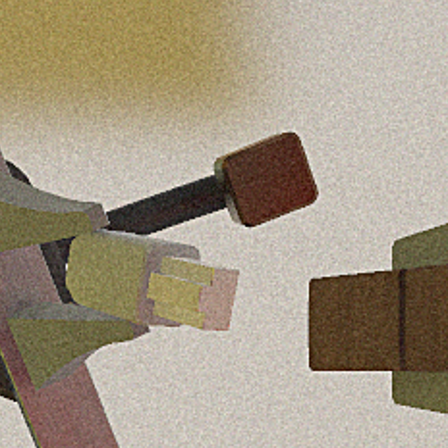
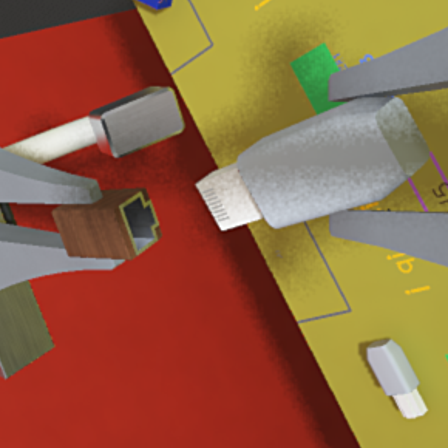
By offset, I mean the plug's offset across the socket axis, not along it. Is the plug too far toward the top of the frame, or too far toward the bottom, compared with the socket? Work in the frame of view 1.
Too far toward the top

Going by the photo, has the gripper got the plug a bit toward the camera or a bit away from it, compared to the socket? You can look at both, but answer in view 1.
A bit away from the camera, 1.5 mm.

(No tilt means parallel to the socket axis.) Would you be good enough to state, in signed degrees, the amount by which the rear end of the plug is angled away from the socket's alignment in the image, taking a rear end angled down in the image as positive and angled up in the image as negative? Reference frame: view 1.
-14°
